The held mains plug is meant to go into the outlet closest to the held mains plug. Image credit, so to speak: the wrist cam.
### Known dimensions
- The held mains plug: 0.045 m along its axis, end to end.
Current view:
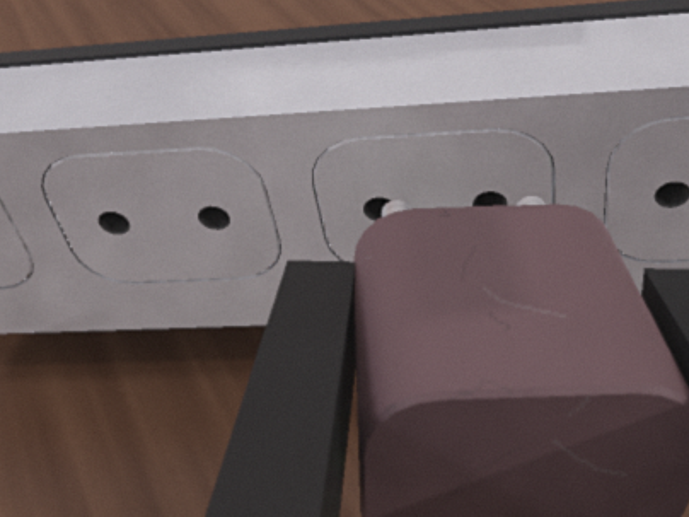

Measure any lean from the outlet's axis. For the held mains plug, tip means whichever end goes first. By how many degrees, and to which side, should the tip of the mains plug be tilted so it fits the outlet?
6° to the right

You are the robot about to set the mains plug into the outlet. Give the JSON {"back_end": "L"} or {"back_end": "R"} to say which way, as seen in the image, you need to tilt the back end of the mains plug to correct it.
{"back_end": "L"}

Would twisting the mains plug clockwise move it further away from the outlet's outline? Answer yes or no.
Yes

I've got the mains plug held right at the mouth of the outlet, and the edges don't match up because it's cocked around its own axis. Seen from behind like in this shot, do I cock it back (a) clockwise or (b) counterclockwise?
b

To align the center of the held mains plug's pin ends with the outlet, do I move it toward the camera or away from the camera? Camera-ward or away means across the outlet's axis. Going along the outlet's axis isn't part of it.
Away

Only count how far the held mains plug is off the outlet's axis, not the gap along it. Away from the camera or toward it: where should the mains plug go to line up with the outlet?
Away from it

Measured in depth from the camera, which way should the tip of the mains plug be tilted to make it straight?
Toward the camera

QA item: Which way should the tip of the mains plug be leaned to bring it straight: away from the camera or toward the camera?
The tip should be leaned 9° toward the camera.

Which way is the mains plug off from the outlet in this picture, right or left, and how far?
Right, 4 mm

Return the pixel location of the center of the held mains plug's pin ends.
(463, 208)

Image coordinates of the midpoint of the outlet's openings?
(434, 206)

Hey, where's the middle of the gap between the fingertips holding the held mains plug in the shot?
(495, 316)

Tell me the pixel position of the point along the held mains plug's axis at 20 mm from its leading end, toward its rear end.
(486, 302)

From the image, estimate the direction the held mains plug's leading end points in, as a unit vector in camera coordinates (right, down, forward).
[-0.02, -0.45, 0.89]

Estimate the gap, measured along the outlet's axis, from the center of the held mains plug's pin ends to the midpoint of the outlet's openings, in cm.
1.8 cm

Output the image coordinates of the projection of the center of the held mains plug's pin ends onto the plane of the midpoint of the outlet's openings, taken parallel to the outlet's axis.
(459, 133)
